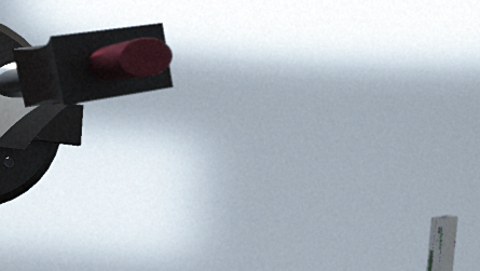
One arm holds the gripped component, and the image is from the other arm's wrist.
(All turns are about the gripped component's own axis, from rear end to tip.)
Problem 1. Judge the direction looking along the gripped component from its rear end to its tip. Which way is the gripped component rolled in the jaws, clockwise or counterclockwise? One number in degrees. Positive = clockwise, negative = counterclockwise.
16.9
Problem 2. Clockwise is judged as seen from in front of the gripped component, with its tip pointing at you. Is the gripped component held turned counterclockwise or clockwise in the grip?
Counterclockwise
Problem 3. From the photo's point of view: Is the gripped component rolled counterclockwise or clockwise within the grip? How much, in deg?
16.9° counterclockwise
